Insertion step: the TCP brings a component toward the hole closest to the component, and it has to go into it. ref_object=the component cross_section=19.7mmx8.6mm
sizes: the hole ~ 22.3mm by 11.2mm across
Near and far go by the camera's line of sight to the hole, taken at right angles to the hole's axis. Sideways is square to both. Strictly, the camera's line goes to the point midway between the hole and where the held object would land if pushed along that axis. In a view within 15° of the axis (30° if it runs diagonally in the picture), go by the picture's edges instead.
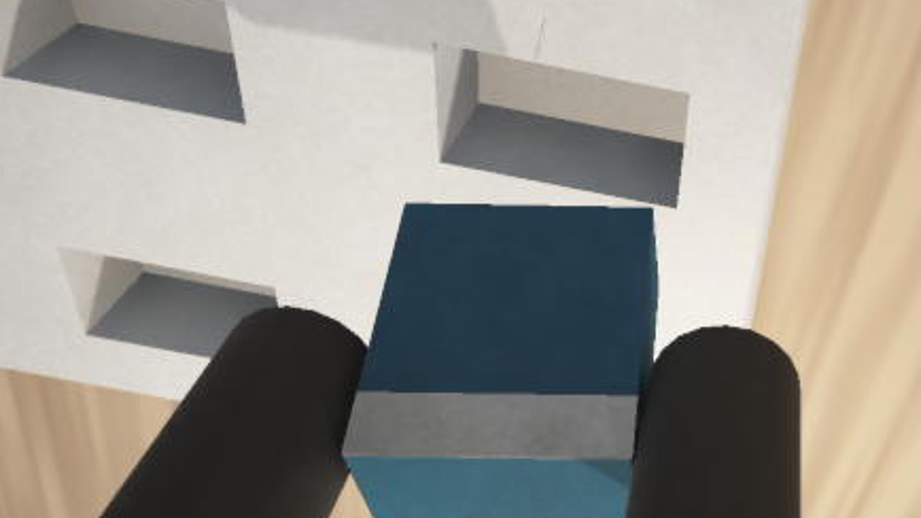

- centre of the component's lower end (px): (537, 243)
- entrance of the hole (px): (560, 129)
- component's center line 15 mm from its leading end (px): (515, 384)
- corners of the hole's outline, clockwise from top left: (433, 42), (689, 93), (677, 209), (439, 162)
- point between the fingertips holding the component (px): (520, 369)
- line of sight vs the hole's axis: 30 degrees
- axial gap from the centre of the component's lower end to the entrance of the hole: 13.8 mm
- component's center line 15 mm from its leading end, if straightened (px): (486, 350)
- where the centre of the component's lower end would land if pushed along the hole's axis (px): (574, 165)
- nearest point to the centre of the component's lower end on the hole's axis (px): (520, 205)
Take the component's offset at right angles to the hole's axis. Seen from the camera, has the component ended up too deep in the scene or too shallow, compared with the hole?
Too deep
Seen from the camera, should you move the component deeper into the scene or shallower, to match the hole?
Shallower
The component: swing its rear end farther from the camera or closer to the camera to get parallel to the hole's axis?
closer
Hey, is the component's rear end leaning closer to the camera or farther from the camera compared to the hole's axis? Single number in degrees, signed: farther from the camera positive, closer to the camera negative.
8
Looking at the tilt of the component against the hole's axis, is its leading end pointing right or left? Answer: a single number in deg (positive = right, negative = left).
-11
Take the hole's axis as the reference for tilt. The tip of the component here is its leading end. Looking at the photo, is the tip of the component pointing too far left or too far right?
It's pointing too far left.
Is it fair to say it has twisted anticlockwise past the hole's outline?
Yes
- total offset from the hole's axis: 3.6 mm
